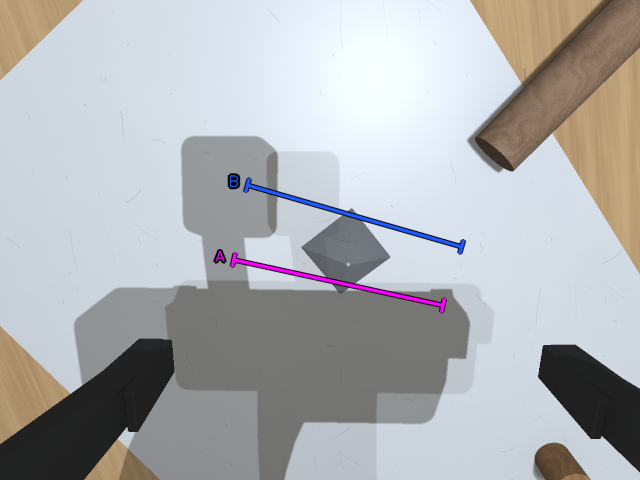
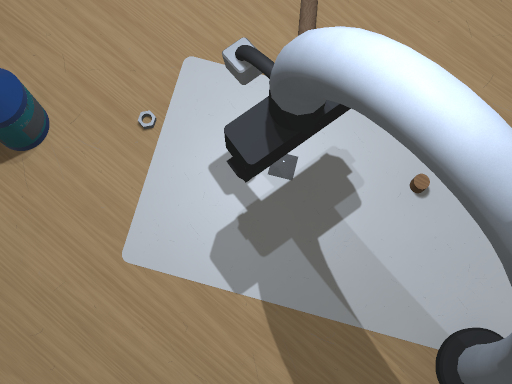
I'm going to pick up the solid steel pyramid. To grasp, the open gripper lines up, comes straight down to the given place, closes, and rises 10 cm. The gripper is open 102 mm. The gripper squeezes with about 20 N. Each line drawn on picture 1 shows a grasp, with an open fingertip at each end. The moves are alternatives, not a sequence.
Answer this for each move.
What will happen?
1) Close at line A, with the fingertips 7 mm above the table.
It slips out as the fingers close.
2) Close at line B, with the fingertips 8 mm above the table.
The fingers miss it, and close on air.
